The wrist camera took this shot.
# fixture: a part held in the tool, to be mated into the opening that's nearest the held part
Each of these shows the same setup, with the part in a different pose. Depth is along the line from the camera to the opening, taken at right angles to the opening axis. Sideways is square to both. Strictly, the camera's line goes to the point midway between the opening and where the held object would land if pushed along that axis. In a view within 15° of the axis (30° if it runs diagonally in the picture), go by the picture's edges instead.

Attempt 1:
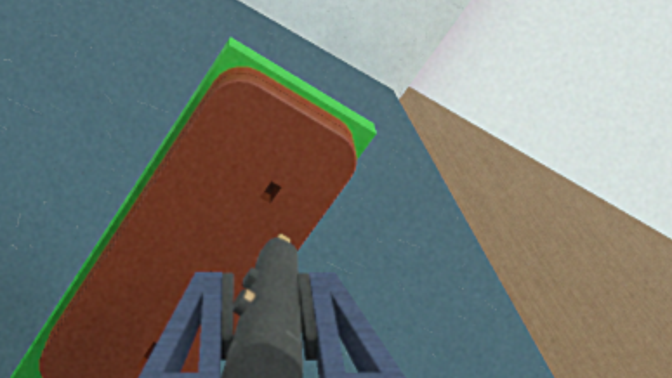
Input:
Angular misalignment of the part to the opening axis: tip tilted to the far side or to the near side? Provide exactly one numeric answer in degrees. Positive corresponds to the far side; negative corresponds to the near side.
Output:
3

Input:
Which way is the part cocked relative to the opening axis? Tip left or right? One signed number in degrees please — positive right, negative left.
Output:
4

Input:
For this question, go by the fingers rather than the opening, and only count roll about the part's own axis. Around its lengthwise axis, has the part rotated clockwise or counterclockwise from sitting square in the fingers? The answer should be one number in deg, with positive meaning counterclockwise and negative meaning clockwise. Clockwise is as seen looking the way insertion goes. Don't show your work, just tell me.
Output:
-32
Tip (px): x=279, y=244

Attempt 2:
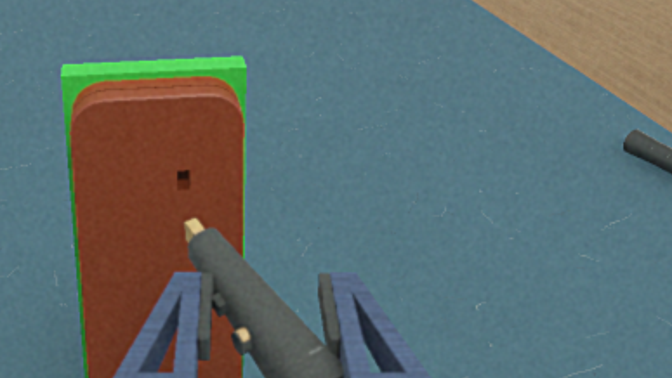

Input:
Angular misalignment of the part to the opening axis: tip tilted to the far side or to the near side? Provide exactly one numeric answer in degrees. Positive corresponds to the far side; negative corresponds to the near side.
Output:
-13

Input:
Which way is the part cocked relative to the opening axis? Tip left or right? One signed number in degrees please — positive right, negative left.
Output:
-23

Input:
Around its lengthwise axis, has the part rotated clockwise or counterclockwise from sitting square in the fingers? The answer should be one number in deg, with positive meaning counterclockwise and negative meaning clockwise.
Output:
-1
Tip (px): x=190, y=227

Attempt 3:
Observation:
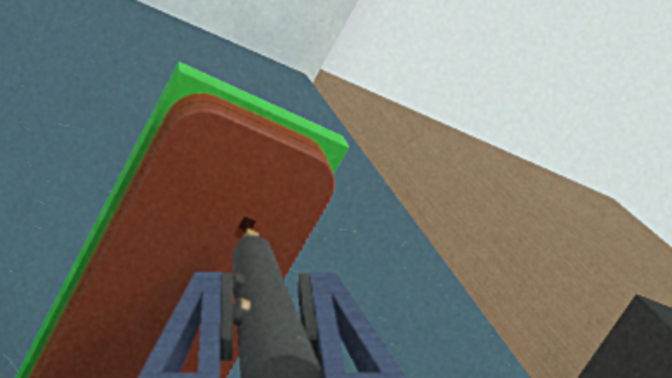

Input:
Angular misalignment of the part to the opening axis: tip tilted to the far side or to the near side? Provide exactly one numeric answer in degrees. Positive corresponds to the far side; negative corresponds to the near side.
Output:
0

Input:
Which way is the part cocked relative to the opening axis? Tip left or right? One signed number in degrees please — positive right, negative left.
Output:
0

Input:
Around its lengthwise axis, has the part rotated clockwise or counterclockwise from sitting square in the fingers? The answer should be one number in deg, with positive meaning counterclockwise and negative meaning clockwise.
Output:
-27
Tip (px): x=247, y=239

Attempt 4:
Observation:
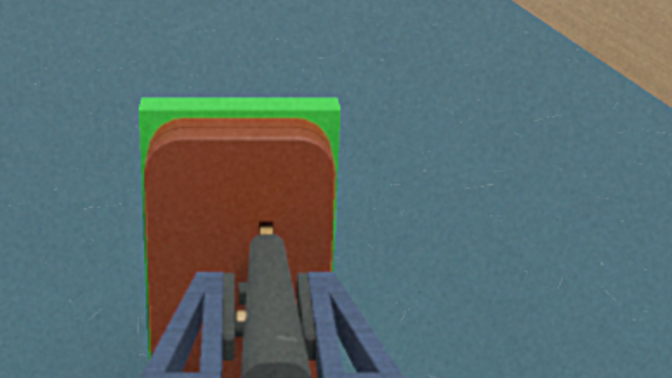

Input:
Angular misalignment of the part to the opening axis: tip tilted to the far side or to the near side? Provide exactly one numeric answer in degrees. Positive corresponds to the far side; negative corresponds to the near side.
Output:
0

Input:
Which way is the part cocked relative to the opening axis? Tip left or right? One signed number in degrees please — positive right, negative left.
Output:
0

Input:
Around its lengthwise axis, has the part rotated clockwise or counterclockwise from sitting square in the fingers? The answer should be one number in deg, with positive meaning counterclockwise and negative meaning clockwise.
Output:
0
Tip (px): x=266, y=237

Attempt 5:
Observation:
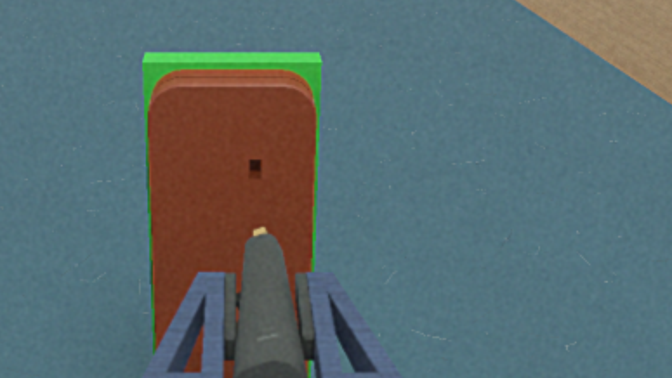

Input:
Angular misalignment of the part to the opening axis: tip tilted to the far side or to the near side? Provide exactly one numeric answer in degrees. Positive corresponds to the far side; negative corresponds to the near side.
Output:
0

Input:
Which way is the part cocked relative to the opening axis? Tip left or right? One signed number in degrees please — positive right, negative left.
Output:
0

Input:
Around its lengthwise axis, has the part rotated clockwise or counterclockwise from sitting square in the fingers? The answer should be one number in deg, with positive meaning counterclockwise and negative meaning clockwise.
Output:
24
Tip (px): x=263, y=237

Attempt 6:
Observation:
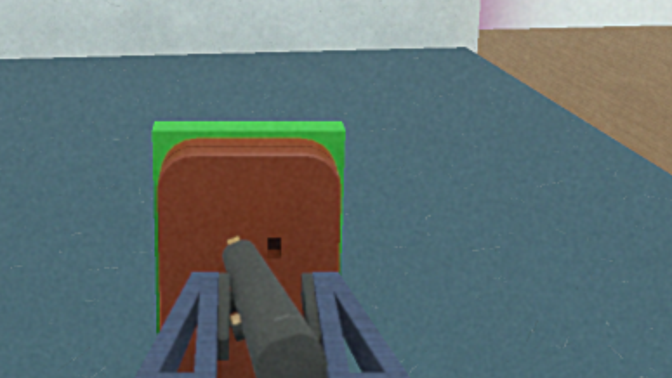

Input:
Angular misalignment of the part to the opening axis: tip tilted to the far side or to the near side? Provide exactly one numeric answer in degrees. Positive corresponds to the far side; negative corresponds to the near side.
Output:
1

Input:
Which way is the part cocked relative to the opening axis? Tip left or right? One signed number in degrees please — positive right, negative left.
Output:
-11

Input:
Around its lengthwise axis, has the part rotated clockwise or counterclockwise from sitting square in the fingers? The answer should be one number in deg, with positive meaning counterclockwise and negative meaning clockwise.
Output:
17
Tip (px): x=235, y=247

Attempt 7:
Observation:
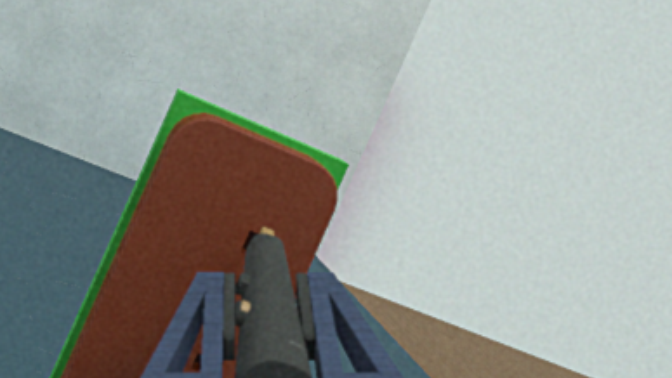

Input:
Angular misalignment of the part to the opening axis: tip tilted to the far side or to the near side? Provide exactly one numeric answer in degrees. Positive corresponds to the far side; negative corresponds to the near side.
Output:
-11

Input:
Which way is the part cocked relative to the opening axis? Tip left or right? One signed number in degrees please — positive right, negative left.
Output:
13

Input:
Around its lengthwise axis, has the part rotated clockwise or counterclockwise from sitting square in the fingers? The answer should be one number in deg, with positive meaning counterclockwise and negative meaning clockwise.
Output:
-24
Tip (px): x=263, y=237

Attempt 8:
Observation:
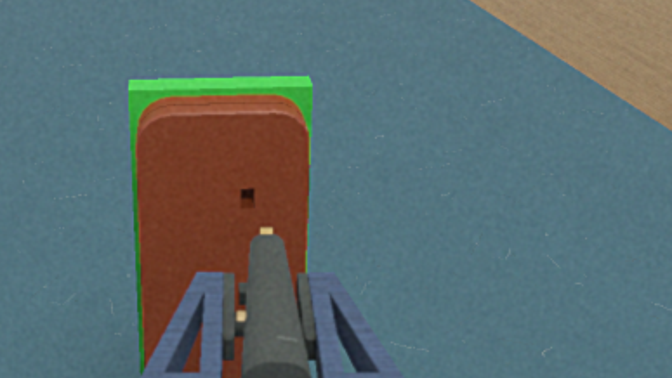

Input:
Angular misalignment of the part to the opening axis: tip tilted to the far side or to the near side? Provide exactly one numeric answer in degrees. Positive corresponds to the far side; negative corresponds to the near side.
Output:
1

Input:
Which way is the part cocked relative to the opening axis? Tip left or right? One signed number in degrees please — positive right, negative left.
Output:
4

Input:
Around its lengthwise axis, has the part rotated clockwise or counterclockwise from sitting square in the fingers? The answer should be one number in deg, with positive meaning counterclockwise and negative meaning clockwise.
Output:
0
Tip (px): x=266, y=237
